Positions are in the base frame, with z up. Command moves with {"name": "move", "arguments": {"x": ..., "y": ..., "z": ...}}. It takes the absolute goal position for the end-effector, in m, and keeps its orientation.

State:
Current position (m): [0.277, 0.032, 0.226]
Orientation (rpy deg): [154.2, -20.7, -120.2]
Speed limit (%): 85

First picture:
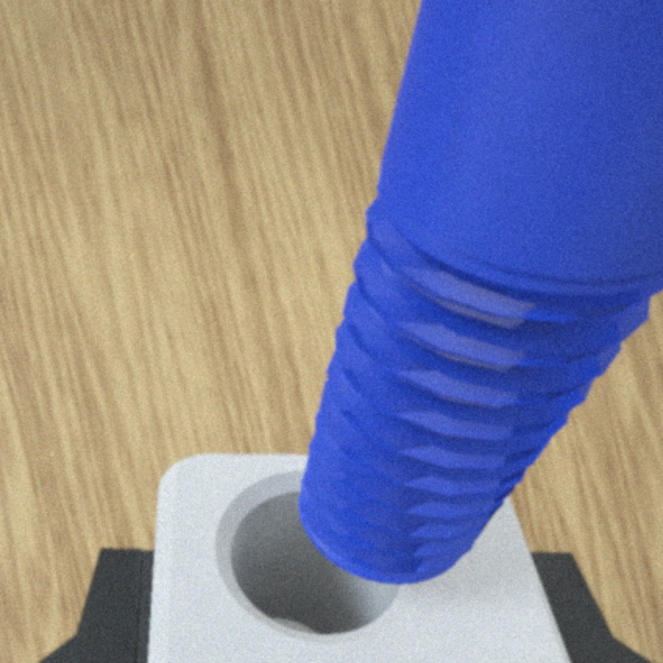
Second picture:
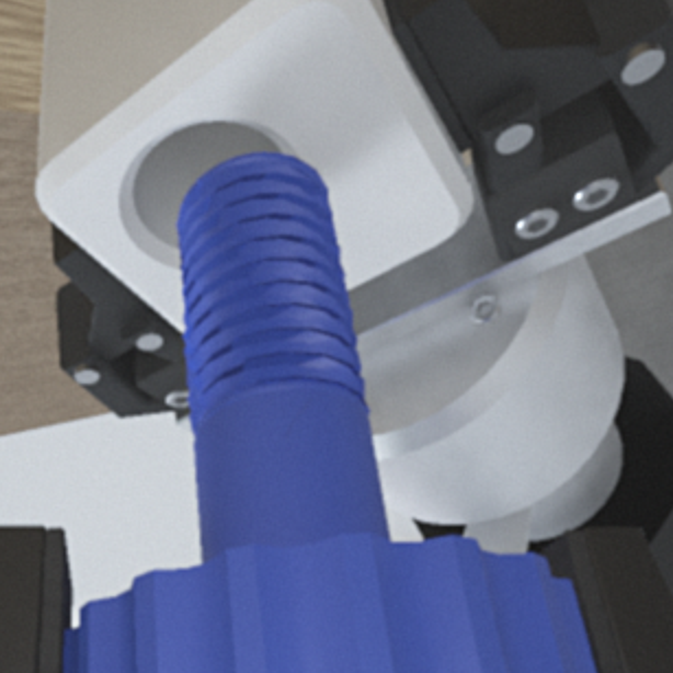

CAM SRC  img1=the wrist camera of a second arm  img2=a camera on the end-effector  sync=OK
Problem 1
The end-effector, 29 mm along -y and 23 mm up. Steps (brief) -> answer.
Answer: Now at [0.277, 0.032, 0.226]
Move by [0.000, -0.029, 0.023]
x: 0.277 + 0.000 = 0.277
y: 0.032 - 0.029 = 0.003
z: 0.226 + 0.023 = 0.249
Answer: {"name": "move", "arguments": {"x": 0.277, "y": 0.003, "z": 0.249}}
